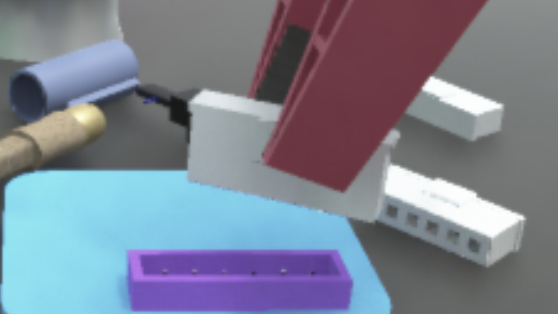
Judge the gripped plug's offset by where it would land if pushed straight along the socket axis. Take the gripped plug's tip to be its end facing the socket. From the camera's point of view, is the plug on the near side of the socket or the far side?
The far side.

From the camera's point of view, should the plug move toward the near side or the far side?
Toward the near side.

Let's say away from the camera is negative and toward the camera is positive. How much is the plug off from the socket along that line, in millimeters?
-10.5 mm

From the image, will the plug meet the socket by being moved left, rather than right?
Yes

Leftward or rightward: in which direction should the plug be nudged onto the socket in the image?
Leftward

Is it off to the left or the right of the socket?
right

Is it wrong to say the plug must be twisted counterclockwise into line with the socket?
No

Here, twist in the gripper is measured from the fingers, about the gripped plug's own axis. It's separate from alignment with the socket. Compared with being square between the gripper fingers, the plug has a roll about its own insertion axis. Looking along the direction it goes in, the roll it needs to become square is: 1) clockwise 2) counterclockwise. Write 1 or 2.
2

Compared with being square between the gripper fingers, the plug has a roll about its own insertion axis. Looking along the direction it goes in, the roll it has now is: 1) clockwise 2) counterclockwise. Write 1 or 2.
1
